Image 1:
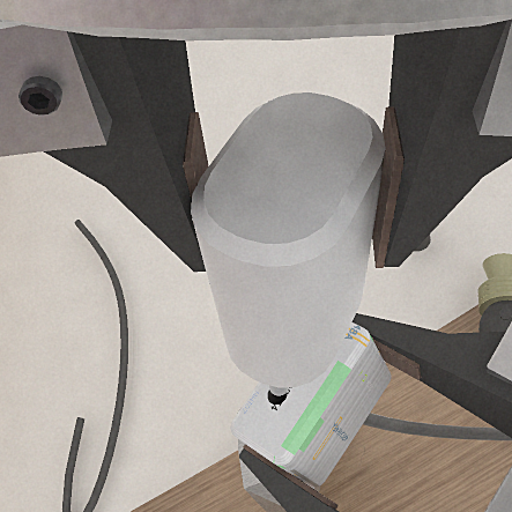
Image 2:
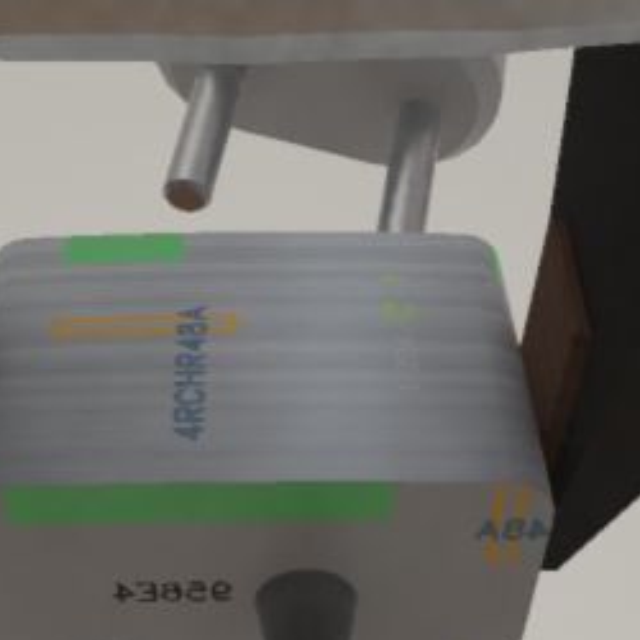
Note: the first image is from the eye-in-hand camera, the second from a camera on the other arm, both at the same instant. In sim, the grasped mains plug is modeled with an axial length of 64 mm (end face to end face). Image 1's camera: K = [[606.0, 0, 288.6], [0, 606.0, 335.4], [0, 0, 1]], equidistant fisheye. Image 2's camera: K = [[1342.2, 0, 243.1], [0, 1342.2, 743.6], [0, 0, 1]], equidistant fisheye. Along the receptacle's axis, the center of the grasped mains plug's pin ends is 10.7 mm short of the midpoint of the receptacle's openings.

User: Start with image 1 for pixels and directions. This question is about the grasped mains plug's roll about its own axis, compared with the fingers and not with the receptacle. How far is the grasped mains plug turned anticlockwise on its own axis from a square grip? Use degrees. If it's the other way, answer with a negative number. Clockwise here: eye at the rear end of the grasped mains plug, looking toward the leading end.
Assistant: -26

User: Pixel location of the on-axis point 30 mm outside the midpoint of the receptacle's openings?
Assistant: (250, 307)

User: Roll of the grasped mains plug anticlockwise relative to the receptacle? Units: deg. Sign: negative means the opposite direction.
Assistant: 11

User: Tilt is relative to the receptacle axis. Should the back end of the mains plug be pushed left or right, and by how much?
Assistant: Left, 19°

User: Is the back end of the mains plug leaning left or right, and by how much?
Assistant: Right, 19°

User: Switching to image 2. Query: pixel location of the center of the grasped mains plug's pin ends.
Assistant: (292, 225)

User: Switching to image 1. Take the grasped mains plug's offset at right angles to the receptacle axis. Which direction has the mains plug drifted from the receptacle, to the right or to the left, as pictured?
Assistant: It has drifted to the right.

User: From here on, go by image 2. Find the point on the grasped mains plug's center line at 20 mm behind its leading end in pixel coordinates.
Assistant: (326, 72)

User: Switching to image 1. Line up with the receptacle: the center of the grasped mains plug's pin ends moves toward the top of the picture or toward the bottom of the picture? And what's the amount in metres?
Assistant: up, 0.002 m

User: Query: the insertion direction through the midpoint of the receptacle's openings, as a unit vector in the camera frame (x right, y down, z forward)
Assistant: [0.34, 0.41, 0.84]

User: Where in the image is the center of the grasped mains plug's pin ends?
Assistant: (297, 352)

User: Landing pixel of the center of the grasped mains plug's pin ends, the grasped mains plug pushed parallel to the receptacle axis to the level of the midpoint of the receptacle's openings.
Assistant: (311, 369)

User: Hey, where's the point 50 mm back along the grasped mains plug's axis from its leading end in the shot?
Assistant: (293, 219)

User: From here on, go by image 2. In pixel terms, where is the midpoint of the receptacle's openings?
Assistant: (293, 336)

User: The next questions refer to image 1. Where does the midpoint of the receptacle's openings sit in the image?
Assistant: (298, 362)

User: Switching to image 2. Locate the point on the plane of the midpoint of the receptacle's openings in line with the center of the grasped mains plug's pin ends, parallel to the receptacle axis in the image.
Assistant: (296, 300)
